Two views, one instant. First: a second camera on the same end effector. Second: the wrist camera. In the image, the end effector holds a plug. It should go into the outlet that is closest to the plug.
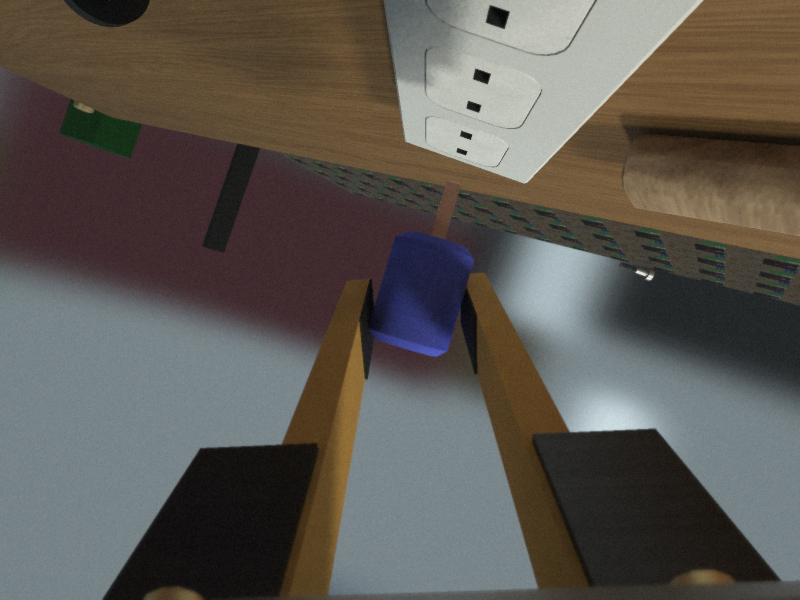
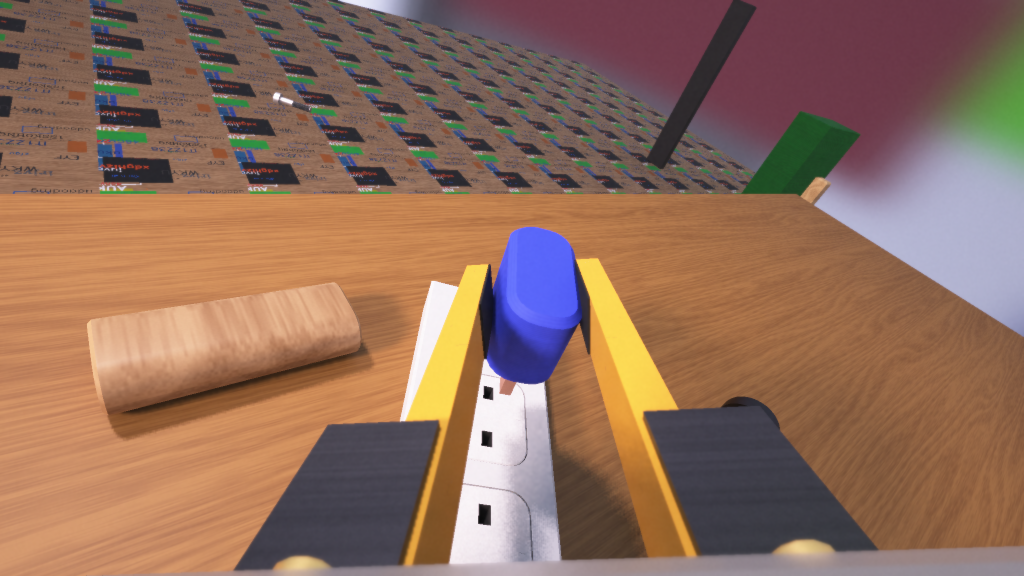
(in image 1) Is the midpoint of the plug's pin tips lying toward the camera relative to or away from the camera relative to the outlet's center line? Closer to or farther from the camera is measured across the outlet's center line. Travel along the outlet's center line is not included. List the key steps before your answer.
Image 1: tip at [449, 193], outlet at [477, 92]
Image 2: tip at [505, 363], outlet at [487, 414]
Let g be the gap along the axis, d the offset away from image 1's camera, and s the offset to the right in image 1
s ≈ 2.6 mm
In image 1 it looks 28.5 mm out along the axis: 0.93 g + 0.38 d = 28.5
In image 2 it looks 19.1 mm out along the axis: 0.63 g + 0.73 d - 0.26 s = 19.1
Solving: g = 30.2 mm, d = 1.0 mm
Final answer: away
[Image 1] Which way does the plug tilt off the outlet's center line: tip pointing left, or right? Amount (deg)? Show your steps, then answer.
Tip at [449, 193]
30 mm back along its center line: [421, 289]
If it were straight, that would be at [415, 287]
The difference has a component of 6.3 px right
At about 3.32 px/mm, that's 6.3 / 3.32 = 1.9 mm
Its back end leans asin(1.9 / 30) = 4° that way, so its tip points left
Final answer: 4° left
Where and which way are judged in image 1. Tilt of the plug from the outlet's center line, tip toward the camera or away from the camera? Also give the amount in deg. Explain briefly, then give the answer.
If it were straight, the plug would be seen about 79° from end-on
It's seen about 75° from end-on
Its back end leans 79 - 75 = 4° toward the camera, so its tip points away from the camera
Final answer: 4° away
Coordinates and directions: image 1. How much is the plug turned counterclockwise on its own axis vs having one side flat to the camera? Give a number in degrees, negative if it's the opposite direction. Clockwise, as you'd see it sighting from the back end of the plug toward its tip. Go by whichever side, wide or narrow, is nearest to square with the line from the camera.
-1
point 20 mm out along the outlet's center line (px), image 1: [453, 157]
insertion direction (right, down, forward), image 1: [0.34, -0.94, -0.04]
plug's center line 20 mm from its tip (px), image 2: [521, 326]
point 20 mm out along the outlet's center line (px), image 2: [503, 384]
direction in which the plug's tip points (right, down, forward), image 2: [-0.27, 0.72, 0.63]
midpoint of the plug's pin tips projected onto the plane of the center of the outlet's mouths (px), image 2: [481, 411]
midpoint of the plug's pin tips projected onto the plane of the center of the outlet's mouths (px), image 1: [485, 96]
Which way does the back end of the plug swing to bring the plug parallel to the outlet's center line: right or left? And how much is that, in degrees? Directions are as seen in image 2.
2° right
